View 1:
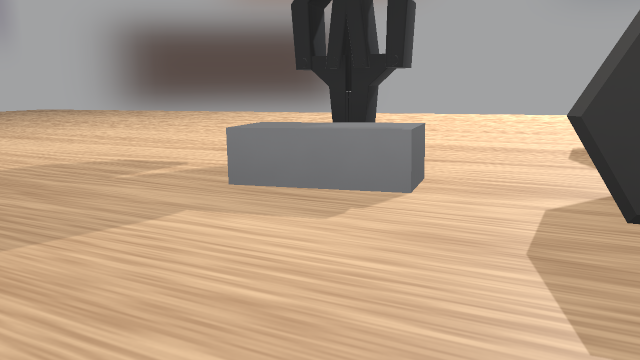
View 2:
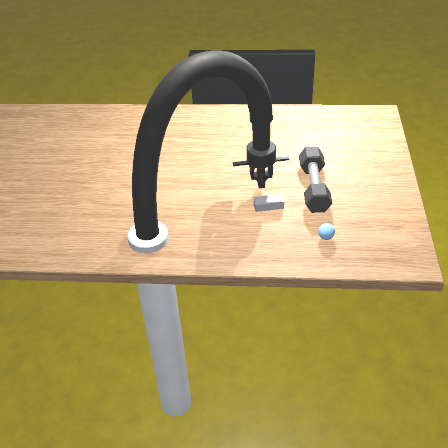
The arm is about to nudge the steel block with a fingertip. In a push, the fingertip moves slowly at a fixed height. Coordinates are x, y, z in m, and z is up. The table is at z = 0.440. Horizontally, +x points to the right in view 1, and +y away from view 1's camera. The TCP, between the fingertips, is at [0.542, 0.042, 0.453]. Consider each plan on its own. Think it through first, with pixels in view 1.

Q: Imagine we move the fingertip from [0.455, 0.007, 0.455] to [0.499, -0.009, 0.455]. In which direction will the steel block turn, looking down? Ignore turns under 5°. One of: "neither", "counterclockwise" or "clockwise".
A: Center of mass: [327, 153]
Path: [154, 137] to [253, 139]
The line of the push goes through the center of mass.
That leaves almost no lever to turn it.
Answer: neither

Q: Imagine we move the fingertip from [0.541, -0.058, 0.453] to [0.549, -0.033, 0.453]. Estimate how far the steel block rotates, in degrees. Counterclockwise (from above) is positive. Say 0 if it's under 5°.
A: Center of mass: [327, 153]
Path: [372, 159] to [389, 149]
Looking along the push, its line passes 0.025 m right of the center of mass.
Pushing on the right turns it counterclockwise.
Answer: 25

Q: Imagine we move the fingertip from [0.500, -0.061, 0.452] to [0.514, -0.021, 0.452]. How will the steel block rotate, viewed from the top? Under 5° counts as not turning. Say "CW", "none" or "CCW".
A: Center of mass: [327, 153]
Path: [234, 168] to [289, 151]
Looking along the push, its line passes 0.013 m left of the center of mass.
Pushing on the left turns it clockwise.
Answer: CW

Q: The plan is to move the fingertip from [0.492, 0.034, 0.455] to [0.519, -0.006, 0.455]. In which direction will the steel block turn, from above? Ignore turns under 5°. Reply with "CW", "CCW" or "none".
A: Center of mass: [327, 153]
Path: [250, 131] to [304, 138]
The line of the push goes through the center of mass.
The fingertip meets that side 53° from head-on, so it slides along it, and the force ends up right of the center of mass.
That turns it counterclockwise.
Answer: CCW
